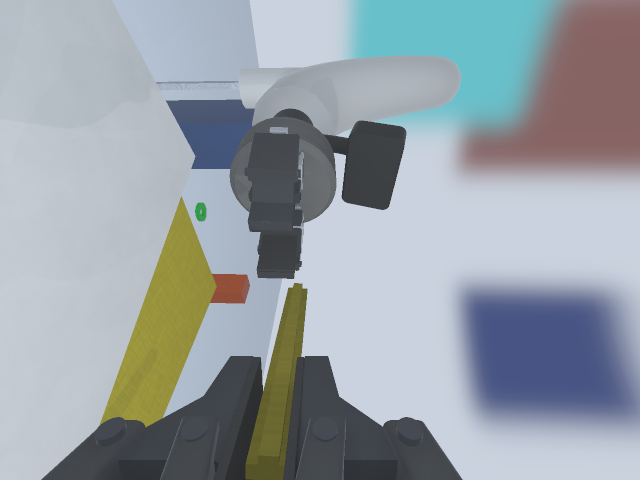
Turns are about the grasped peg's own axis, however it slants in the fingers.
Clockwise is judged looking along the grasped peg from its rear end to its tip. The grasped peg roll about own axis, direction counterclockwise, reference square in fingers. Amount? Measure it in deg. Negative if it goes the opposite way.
-5
